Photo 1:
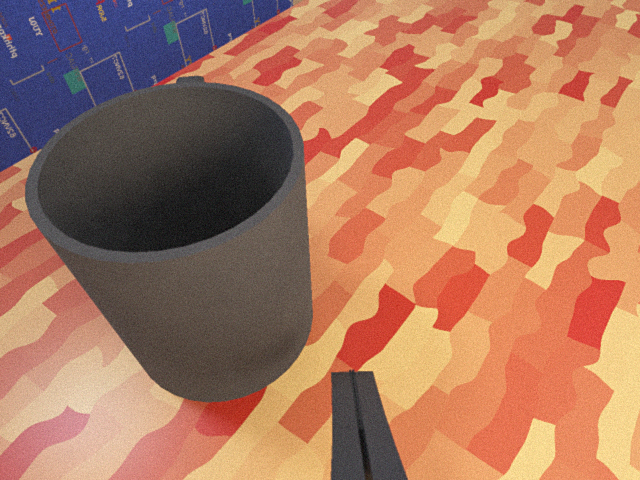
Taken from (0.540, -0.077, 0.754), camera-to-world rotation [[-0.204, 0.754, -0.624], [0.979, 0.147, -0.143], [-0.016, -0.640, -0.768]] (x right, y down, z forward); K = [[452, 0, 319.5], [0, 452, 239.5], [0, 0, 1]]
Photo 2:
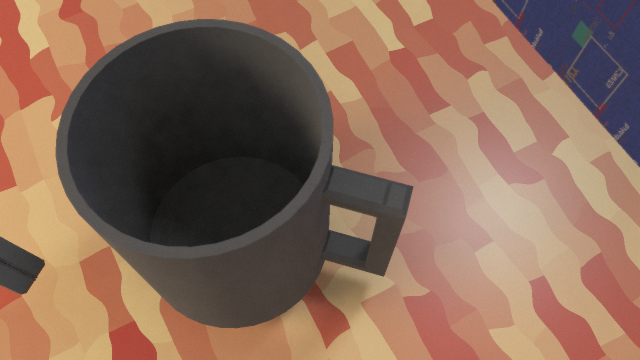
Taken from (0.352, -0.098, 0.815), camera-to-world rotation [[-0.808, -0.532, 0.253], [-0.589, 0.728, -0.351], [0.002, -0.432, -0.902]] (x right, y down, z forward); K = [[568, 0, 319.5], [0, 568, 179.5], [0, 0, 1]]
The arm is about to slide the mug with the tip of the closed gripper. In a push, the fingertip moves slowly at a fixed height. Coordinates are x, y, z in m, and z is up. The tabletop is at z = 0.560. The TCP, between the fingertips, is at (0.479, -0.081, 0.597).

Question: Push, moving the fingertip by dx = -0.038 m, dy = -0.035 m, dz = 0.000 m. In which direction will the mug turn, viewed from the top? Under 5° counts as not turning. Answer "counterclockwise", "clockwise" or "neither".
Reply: counterclockwise

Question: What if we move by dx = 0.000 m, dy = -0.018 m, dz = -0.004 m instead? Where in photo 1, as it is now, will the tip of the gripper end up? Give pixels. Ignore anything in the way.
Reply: (301, 386)

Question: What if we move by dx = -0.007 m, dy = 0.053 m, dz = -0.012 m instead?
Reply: (496, 414)
